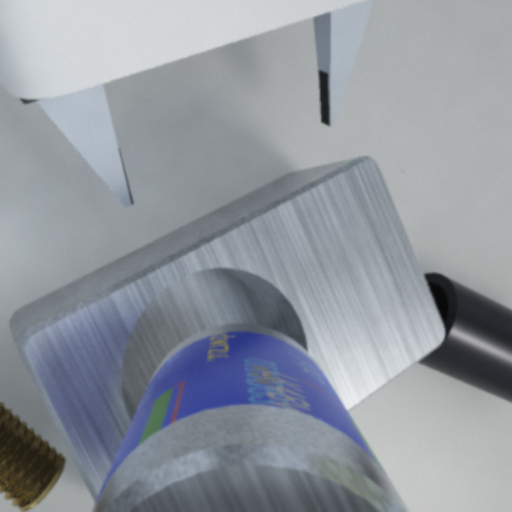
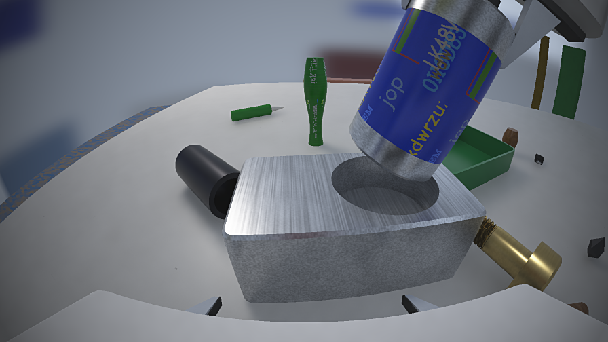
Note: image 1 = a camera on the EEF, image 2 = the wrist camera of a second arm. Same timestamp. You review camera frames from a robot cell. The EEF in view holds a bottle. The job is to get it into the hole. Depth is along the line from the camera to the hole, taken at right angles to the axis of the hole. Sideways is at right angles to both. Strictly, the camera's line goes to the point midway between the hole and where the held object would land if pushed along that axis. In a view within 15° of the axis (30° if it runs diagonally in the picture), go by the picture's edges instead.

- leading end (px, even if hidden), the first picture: [238, 418]
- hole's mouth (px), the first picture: [221, 368]
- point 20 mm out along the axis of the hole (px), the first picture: [249, 383]
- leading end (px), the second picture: [390, 151]
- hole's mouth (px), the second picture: [386, 179]
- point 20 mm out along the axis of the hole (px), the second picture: [391, 146]
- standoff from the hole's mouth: 11.7 mm
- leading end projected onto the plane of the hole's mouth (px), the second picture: [387, 169]
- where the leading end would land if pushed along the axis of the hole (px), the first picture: [222, 407]
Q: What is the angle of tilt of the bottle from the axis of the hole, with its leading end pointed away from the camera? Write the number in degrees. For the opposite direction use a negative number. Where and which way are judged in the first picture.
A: +18
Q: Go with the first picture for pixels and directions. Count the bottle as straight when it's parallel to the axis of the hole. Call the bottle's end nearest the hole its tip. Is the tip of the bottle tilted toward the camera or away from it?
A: away
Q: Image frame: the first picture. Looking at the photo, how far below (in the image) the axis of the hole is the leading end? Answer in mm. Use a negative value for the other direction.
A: +9.4
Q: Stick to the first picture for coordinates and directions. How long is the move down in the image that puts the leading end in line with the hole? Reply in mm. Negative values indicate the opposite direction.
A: -9.4
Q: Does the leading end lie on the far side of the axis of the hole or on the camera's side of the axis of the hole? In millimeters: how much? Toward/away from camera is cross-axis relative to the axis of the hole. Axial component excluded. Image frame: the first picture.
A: far side, 6.6 mm
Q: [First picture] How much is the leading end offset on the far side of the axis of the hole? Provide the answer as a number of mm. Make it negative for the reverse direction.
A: +6.6
